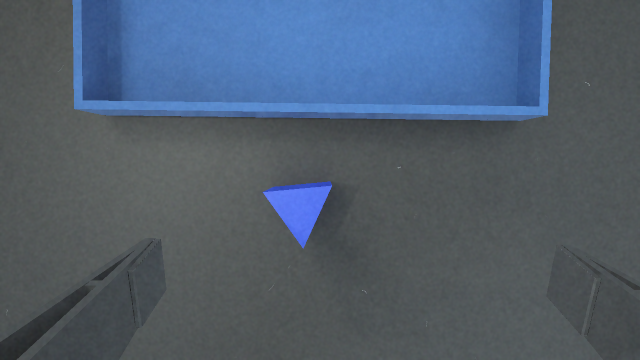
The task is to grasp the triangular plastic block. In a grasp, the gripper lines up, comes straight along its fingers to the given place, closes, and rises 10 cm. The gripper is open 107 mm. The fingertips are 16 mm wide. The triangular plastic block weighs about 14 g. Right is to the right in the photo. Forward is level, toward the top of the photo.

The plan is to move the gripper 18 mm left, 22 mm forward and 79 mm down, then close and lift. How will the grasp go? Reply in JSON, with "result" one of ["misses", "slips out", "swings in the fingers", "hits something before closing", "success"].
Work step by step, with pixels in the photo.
Open fingertips: (189, 176) and (420, 180)
Their height above the table: 26 mm
Way in: clear.
The fingers overlap it by 15 mm from their tips.
Width at the pads: 29 mm
Once gripped, the pads press on it head-on.
Weight: about 14 g
Center of mass: (301, 204)
The pads can hold that.
Answer: {"result": "success"}

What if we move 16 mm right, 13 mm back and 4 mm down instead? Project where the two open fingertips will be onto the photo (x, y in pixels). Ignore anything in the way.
(224, 304) and (597, 311)

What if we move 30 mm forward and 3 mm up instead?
(157, 155) and (560, 161)

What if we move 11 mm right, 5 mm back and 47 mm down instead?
(238, 248) and (513, 253)

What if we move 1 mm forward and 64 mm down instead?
(220, 225) and (469, 229)
